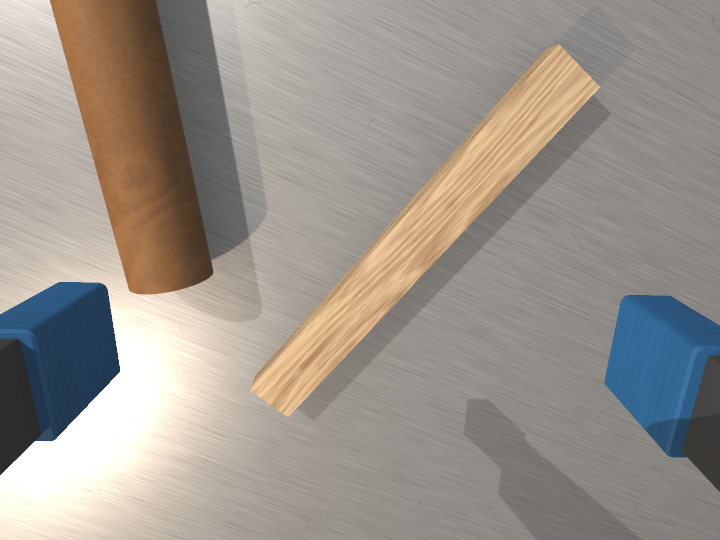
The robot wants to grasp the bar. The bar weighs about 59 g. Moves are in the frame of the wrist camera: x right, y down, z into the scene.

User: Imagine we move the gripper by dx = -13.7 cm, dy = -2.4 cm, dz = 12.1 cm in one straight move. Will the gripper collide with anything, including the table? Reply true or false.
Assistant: true

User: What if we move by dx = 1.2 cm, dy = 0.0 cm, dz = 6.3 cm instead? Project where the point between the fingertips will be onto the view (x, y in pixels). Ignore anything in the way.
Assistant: (395, 310)

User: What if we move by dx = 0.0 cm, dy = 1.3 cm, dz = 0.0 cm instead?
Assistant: (362, 395)

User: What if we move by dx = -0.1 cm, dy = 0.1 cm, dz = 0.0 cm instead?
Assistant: (355, 342)

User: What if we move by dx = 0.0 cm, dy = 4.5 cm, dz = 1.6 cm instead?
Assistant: (361, 505)

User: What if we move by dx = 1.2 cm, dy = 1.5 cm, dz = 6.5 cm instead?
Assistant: (394, 351)

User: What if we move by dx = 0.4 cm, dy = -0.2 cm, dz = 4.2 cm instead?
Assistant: (373, 311)

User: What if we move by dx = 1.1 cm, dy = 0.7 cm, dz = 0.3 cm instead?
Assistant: (410, 365)

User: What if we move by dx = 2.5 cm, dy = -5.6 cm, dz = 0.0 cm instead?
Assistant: (479, 80)
